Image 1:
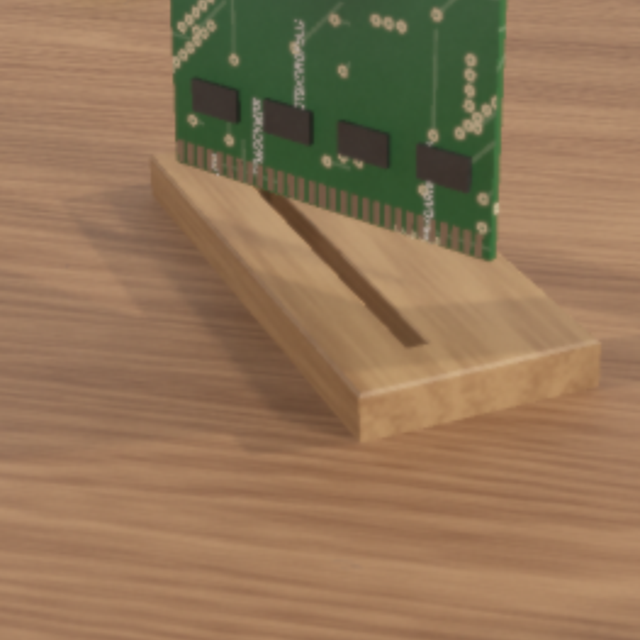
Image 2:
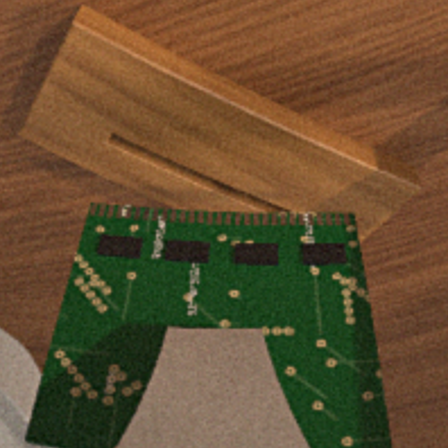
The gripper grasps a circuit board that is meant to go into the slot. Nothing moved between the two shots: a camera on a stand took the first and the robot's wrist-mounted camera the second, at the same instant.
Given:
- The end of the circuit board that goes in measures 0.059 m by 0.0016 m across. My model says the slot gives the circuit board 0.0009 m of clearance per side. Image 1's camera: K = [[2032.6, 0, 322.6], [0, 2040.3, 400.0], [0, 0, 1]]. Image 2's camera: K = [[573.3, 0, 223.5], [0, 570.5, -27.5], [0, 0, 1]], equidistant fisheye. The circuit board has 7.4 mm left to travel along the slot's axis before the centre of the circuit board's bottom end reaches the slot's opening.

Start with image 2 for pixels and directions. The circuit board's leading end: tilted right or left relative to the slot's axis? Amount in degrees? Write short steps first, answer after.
Leading end at (221, 213)
20 mm back along its center line: (217, 285)
If it were straight, that would be at (216, 286)
The difference has a component of 1.1 px right
At about 5.09 px/mm, that's 1.1 / 5.09 = 0.2 mm
Its back end leans asin(0.2 / 20) = 1° that way, so its leading end points left
Answer: left, 1°
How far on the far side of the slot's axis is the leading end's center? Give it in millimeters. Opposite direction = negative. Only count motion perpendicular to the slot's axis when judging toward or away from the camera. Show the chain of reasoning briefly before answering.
Image 2: leading end at (221, 213), slot at (228, 192)
Image 1: leading end at (328, 208), slot at (333, 257)
Let g be the gap along the axis, d the offset away from image 2's camera, and s the offset to the right in image 2
s ≈ -1.2 mm
In image 2 it looks 5.0 mm out along the axis: 0.73 g + 0.68 d = 5.0
In image 1 it looks 7.2 mm out along the axis: 0.9 g - 0.34 d - 0.28 s = 7.2
Solving: g = 7.4 mm, d = -0.6 mm
Answer: -0.6
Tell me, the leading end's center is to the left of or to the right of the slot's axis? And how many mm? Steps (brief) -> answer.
Leading end at (221, 213), slot at (228, 192)
Gap along the axis ≈ 7.4 mm
Pushed straight in, it lands at (223, 189)
Its miss has a component of 5.2 px left
Scale that way ≈ 4.32 px/mm
Offset = 5.2 / 4.32 = 1.2 mm
Answer: left, 1.2 mm
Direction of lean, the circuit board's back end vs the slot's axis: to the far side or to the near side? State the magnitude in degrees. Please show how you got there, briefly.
Leading end at (221, 213)
20 mm back along its center line: (217, 285)
If it were straight, that would be at (216, 286)
The difference has a component of 1.0 px to the near side
At about 2.67 px/mm, that's 1.0 / 2.67 = 0.4 mm
Its back end leans asin(0.4 / 20) = 1° that way, so its leading end points to the far side
Answer: near side, 1°
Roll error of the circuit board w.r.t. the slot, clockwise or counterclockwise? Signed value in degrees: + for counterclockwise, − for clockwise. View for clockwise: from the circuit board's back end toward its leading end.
29
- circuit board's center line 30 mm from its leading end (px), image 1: (327, 13)
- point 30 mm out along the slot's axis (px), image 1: (328, 67)
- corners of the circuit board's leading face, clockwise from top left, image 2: (95, 202), (350, 211), (349, 216), (96, 207)
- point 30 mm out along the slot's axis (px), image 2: (222, 298)
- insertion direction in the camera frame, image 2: [0.05, -0.42, 0.91]
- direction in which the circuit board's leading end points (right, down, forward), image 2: [0.04, -0.40, 0.91]
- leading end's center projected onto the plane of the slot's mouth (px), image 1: (329, 253)
